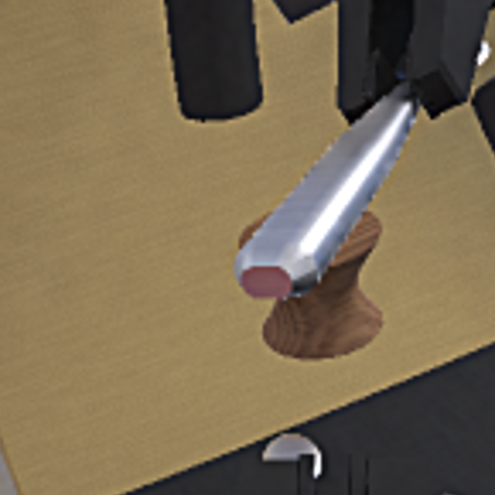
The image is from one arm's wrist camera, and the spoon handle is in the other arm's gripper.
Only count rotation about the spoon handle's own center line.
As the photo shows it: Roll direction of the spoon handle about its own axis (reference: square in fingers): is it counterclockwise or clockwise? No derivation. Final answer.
clockwise
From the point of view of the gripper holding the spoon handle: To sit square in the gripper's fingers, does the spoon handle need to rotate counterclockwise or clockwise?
clockwise
